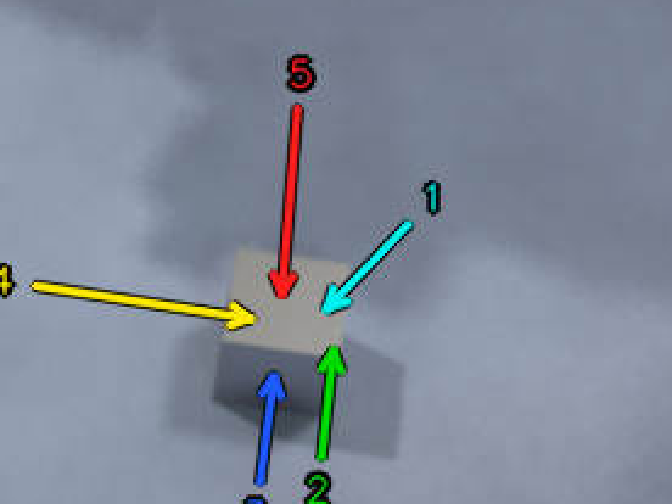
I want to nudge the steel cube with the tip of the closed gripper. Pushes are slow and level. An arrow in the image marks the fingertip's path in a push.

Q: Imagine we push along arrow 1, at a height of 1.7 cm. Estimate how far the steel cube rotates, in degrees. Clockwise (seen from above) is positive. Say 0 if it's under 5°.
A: 19
